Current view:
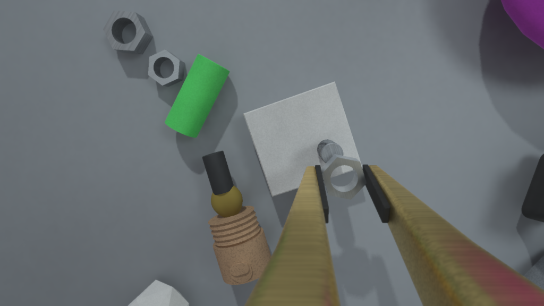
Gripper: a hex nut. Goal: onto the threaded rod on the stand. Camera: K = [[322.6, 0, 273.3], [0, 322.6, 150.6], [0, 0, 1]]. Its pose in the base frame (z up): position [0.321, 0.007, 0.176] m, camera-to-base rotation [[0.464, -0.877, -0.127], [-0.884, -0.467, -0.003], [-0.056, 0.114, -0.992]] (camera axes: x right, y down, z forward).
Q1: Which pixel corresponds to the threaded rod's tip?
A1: (332, 154)
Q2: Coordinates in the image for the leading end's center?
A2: (341, 174)
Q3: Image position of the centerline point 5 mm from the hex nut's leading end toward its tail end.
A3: (342, 176)
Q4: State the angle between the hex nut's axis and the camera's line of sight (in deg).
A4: 15
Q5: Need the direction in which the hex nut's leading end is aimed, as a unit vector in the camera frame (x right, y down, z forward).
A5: [0.06, -0.14, 0.99]
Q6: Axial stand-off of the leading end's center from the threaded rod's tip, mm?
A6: Hard to tell when looking along the axis: probably 0 to 10 mm. A side view would help.
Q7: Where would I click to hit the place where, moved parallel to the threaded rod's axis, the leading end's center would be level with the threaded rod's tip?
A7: (340, 173)
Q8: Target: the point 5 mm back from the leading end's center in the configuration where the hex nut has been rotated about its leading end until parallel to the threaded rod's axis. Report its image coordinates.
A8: (342, 176)
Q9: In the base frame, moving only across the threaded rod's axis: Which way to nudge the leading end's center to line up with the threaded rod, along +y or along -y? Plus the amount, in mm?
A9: 7 mm +y
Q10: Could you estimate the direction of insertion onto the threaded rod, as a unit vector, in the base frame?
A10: [0.00, 0.00, -1.00]
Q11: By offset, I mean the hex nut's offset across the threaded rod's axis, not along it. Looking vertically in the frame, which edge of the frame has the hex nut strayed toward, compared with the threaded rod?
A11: The bottom edge
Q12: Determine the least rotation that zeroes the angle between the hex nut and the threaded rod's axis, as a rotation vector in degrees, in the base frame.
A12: [-1, 2, 0]
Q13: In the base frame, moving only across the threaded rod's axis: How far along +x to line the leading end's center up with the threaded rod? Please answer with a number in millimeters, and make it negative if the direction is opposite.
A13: 6
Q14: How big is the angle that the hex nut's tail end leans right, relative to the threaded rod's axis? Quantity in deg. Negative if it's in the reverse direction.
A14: 0
